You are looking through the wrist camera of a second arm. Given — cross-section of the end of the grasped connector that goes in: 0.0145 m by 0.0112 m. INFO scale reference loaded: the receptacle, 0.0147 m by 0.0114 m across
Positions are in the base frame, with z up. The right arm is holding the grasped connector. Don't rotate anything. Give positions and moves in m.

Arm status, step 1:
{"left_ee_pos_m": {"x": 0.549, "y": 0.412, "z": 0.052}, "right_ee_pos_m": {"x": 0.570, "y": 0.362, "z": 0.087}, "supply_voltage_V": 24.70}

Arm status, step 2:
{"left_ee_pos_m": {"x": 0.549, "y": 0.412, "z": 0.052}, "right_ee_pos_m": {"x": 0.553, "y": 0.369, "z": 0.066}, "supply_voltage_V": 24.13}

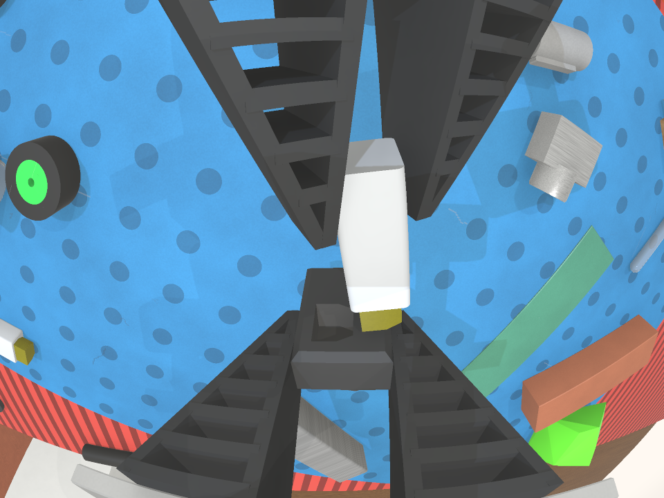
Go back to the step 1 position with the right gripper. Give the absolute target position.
{"x": 0.570, "y": 0.362, "z": 0.087}
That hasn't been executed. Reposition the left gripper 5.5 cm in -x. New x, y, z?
{"x": 0.494, "y": 0.412, "z": 0.052}
